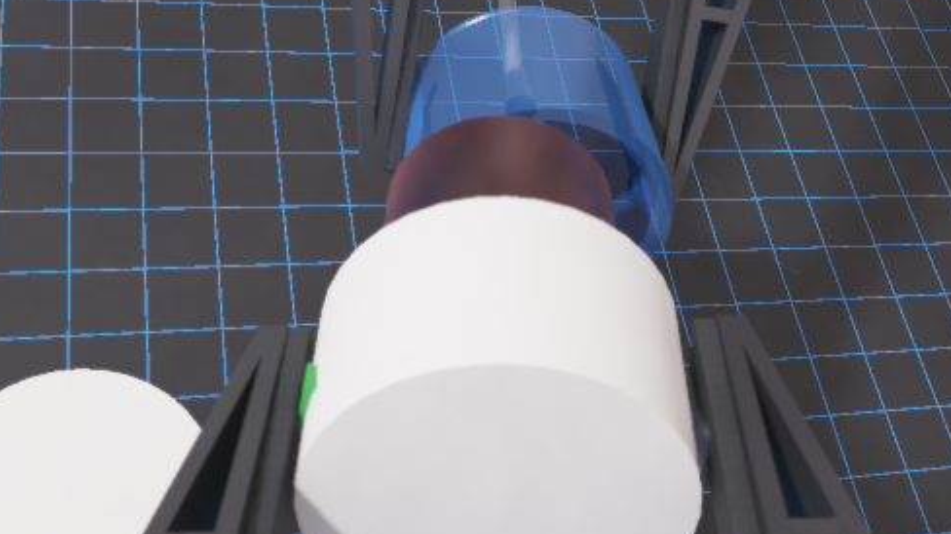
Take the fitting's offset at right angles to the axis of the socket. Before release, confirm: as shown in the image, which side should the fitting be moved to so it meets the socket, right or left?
Right
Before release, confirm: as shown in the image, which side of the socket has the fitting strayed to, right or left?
Left
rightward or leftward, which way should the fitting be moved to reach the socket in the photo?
rightward
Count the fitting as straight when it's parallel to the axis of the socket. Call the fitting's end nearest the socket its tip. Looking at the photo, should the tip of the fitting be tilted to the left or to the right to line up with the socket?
To the left.
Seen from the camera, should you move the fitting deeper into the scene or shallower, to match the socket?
Deeper
